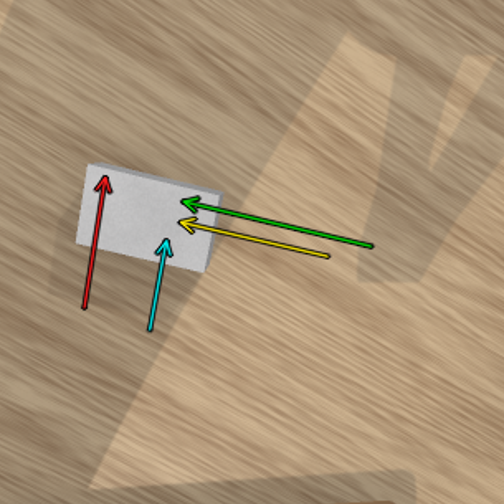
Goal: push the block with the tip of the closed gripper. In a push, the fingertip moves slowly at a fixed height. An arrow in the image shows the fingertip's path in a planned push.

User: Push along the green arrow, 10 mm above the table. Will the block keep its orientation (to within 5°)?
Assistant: No
